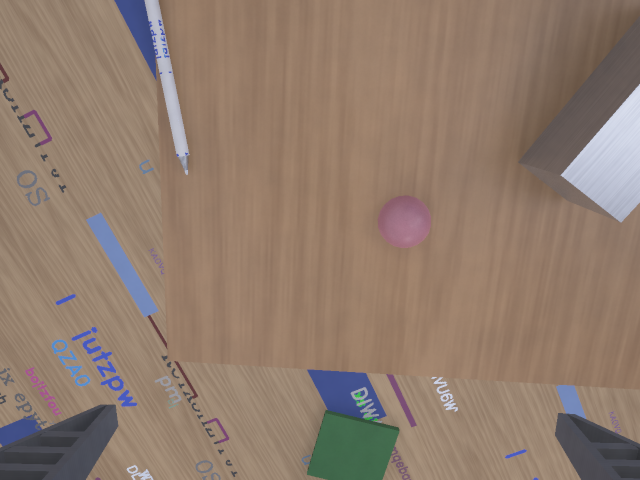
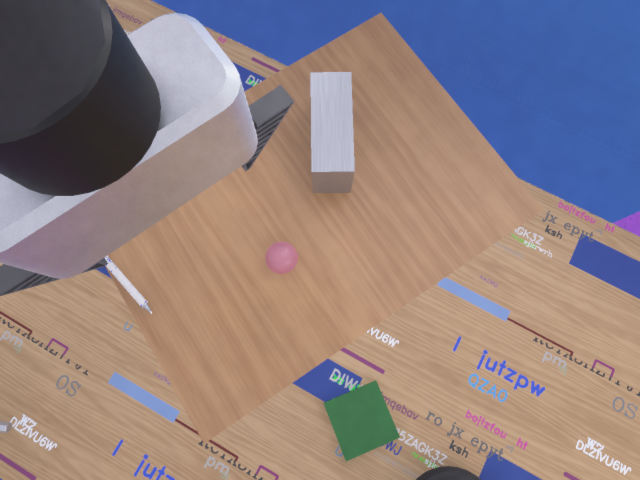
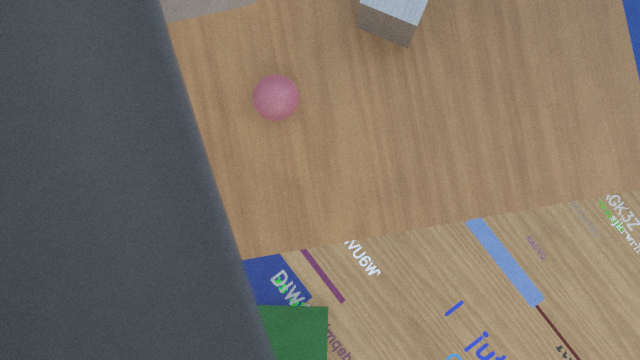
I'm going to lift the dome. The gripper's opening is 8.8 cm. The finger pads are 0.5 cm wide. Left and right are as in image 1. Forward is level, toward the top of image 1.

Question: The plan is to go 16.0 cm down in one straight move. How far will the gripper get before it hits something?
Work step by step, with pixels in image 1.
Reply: Path of the gripper's tip: [333, 419] to [335, 226]
Height above the table: 20.9 cm to 4.9 cm
Nothing is in the way.
Answer: All the way
